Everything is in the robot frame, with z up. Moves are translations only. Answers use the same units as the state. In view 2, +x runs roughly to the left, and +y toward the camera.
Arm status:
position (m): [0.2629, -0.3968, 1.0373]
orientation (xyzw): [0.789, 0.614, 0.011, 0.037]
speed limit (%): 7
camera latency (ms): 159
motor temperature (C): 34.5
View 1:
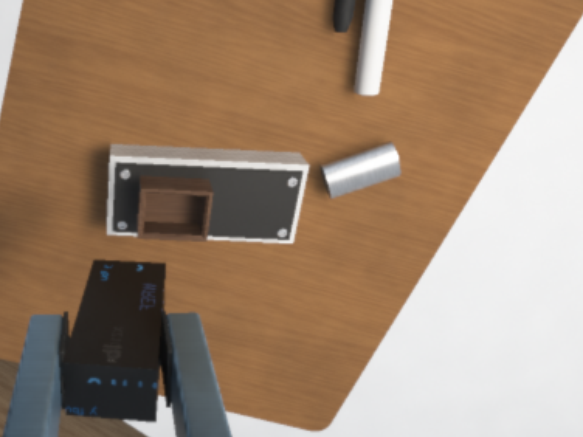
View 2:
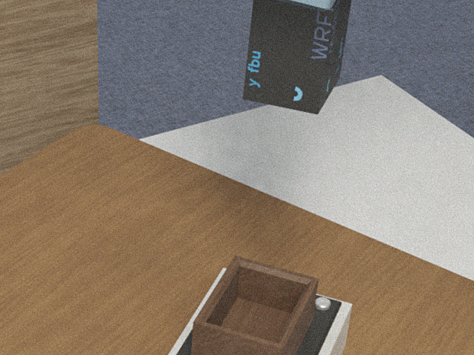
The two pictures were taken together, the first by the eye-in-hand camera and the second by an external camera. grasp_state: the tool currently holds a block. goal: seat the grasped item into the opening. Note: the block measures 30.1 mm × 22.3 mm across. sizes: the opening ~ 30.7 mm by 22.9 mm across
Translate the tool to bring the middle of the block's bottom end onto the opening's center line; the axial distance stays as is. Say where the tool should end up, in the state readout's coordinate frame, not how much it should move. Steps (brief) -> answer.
Now at [0.2629, -0.3968, 1.0373]
Move by [0.0049, 0.0230, 0.0000]
x: 0.2629 + 0.0049 = 0.2678
y: -0.3968 + 0.0230 = -0.3738
z: 1.0373 + 0.0000 = 1.0373
Answer: [0.2678, -0.3738, 1.0373]
